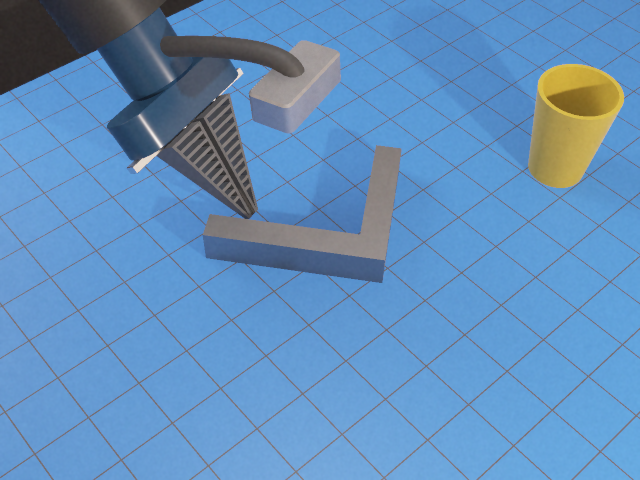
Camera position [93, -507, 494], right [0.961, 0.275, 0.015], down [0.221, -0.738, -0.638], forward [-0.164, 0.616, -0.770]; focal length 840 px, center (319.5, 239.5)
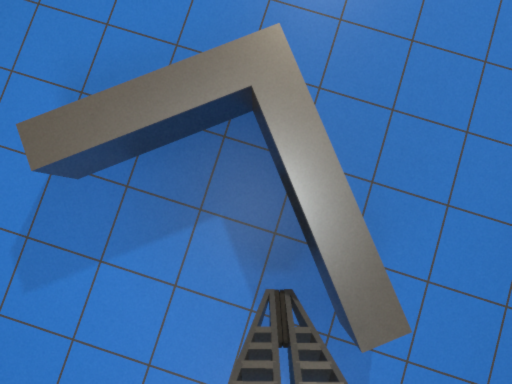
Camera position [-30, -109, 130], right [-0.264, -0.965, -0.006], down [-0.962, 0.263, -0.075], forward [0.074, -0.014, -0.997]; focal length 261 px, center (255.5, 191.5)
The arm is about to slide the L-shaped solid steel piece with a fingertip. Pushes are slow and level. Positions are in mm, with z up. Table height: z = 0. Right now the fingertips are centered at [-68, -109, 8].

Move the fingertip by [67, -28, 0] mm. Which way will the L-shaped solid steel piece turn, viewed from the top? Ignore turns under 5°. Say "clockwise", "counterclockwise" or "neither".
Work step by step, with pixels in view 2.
The push goes from [278, 292] to [297, 136].
In view 2, it goes mostly up.
The center of mass is at [242, 155].
The push's line passes right of the center of mass.
Pushing up, right of the center of mass, turns it counterclockwise.
Answer: counterclockwise

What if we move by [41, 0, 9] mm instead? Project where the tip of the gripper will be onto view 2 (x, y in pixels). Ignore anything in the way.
[254, 204]
